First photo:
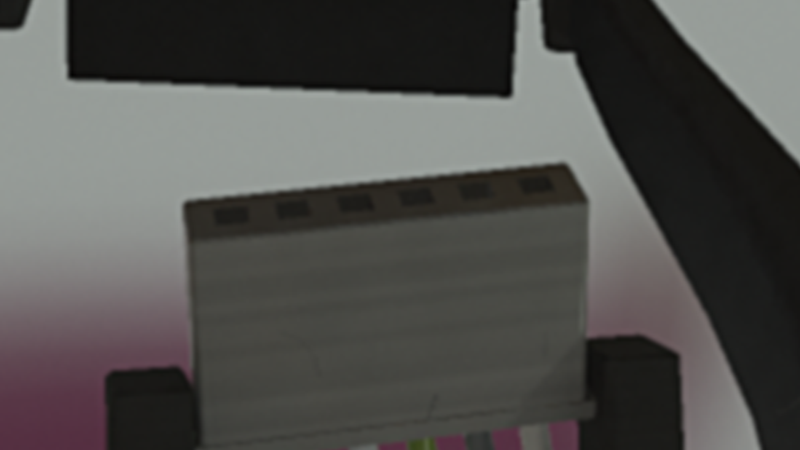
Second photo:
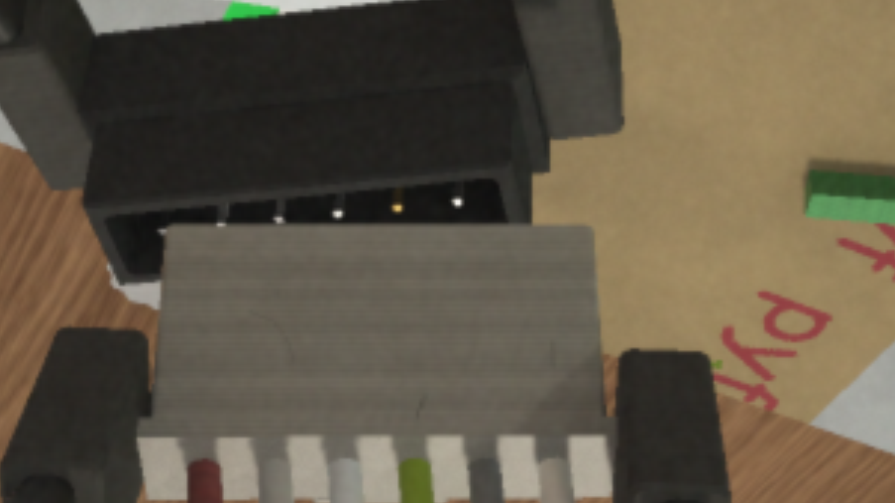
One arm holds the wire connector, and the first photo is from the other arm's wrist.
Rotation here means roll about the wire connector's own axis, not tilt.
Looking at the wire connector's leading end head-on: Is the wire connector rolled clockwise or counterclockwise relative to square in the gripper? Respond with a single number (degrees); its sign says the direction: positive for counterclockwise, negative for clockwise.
0
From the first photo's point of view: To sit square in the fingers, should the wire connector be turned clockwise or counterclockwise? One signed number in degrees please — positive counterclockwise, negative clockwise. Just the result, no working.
0
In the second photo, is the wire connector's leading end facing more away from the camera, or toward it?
Away
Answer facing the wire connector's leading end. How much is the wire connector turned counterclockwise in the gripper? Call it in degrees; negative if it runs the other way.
0
